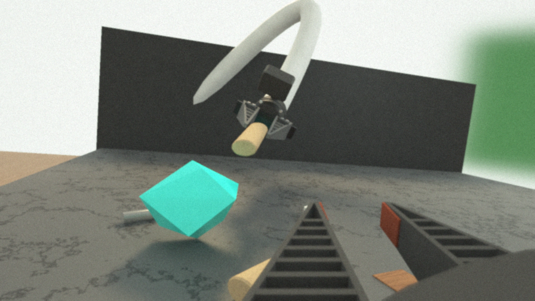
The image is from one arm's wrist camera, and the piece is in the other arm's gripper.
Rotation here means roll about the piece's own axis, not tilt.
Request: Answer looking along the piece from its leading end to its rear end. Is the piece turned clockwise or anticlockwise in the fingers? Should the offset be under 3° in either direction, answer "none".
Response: Anticlockwise

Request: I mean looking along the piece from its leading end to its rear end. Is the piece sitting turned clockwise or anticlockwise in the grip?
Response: Anticlockwise

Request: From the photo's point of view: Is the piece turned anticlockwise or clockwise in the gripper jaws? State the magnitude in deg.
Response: Anticlockwise, 20°

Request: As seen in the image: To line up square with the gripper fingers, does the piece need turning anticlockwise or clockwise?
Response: Clockwise
